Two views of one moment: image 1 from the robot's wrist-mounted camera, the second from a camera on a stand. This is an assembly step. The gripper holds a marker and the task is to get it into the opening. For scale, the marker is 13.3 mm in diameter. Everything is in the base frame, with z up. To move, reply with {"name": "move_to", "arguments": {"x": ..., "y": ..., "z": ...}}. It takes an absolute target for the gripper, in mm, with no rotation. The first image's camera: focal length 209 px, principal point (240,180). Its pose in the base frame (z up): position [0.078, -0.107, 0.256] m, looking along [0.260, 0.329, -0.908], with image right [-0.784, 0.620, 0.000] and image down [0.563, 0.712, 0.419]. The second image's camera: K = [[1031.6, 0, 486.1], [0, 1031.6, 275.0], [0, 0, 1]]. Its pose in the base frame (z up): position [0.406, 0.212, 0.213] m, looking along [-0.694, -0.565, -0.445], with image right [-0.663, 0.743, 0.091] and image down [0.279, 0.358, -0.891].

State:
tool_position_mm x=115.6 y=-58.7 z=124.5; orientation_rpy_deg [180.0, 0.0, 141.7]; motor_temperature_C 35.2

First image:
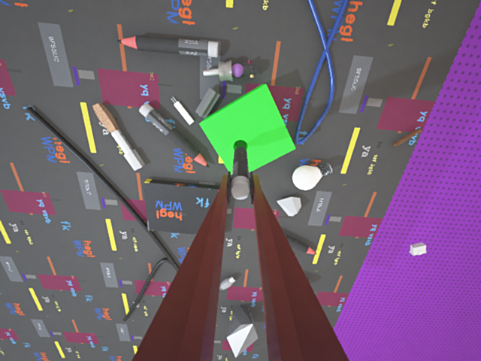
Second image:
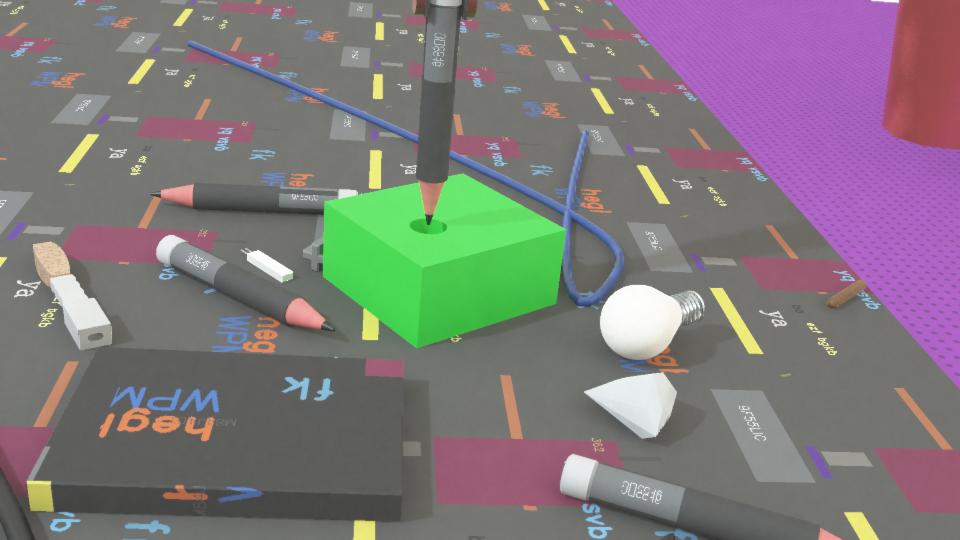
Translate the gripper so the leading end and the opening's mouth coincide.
{"name": "move_to", "arguments": {"x": 115.6, "y": -58.7, "z": 123.7}}
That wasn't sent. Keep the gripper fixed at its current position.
{"name": "move_to", "arguments": {"x": 115.6, "y": -58.7, "z": 124.5}}
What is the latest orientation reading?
[180.0, 0.0, 141.7]
